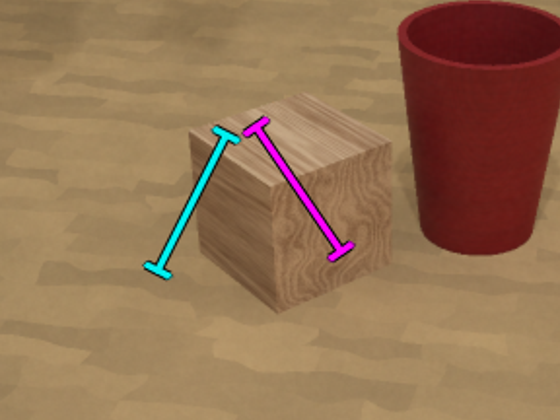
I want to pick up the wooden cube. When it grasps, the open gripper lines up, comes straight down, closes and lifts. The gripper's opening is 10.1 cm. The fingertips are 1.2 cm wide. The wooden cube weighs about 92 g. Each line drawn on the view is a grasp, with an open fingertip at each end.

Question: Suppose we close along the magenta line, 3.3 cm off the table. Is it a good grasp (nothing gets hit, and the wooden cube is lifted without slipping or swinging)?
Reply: Yes.
